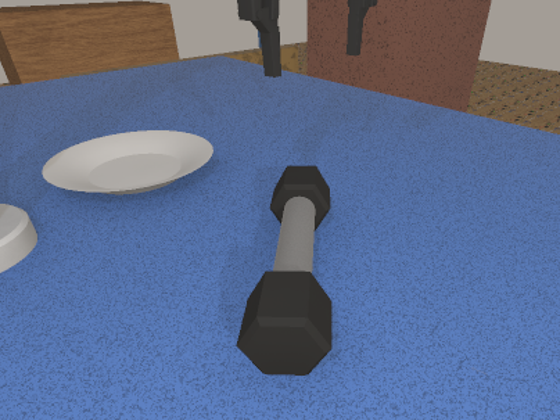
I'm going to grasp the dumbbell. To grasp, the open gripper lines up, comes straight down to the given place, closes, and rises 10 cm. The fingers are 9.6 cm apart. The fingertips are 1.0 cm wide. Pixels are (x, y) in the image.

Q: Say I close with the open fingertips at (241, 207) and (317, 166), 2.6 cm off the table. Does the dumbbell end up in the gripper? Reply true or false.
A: false
